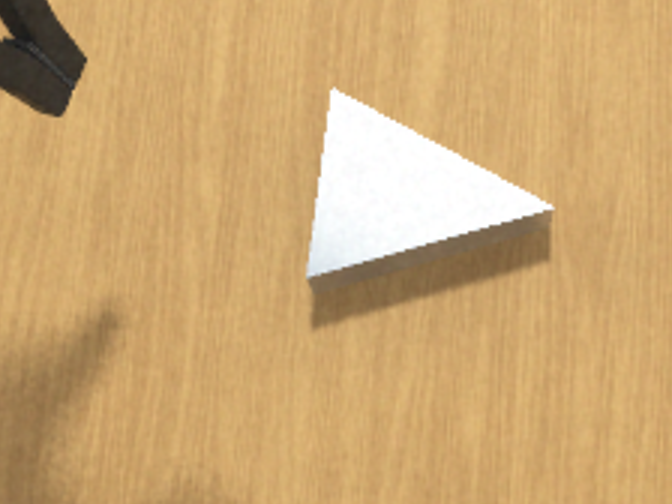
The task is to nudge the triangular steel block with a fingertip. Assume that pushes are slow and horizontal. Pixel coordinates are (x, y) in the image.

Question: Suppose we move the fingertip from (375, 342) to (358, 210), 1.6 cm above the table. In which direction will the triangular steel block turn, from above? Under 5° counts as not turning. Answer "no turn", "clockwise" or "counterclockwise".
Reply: clockwise
